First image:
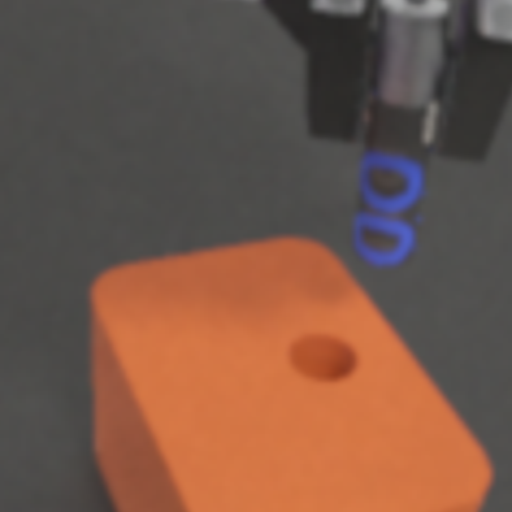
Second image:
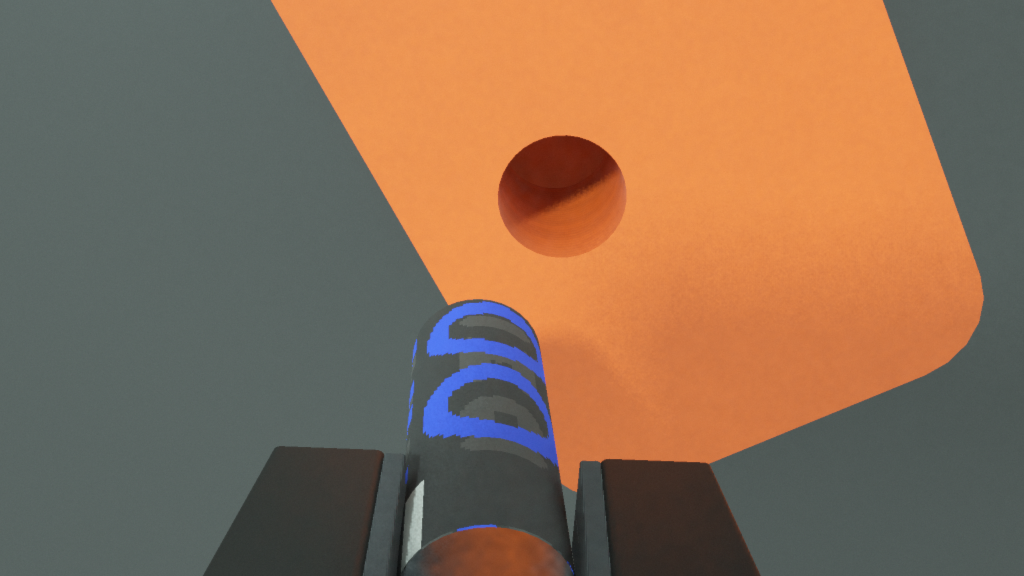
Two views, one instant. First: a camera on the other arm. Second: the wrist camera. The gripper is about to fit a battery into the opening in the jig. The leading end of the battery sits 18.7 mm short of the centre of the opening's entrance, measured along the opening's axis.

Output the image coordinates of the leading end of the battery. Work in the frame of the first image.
[383, 250]
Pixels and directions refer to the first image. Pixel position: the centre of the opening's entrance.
[323, 357]
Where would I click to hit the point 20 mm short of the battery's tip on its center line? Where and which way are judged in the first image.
[397, 145]
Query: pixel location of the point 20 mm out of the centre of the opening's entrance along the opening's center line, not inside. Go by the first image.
[339, 264]
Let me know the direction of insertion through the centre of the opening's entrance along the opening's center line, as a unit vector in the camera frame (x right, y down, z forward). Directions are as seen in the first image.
[-0.10, 0.77, 0.63]
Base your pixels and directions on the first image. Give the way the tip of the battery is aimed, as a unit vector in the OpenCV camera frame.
[-0.05, 0.79, 0.61]
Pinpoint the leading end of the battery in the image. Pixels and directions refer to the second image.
[476, 354]
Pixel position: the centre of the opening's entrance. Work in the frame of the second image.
[562, 197]
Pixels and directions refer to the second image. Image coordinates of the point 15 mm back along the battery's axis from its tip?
[481, 457]
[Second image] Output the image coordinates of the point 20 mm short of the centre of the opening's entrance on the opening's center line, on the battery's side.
[571, 280]
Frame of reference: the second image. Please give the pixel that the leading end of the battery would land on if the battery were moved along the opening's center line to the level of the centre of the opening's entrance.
[483, 267]
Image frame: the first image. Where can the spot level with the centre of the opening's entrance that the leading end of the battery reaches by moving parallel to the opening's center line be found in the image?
[365, 335]
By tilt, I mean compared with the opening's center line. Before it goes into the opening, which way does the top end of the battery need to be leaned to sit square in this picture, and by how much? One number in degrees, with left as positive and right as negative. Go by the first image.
-3°
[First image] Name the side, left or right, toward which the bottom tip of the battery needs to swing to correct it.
left
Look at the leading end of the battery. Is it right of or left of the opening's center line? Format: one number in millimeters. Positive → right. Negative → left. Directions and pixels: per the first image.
6.6
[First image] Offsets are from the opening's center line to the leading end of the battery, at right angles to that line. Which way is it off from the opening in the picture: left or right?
Right
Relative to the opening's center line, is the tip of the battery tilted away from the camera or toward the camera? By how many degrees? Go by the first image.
1 degree toward
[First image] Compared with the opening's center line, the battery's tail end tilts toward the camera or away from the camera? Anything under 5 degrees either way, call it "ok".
ok
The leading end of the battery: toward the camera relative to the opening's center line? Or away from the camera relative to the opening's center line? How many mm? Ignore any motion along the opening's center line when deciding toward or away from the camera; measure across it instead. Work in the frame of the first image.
8.1 mm away
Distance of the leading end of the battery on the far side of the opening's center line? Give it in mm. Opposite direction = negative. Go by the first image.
8.1
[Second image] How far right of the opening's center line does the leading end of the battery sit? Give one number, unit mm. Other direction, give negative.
-7.7
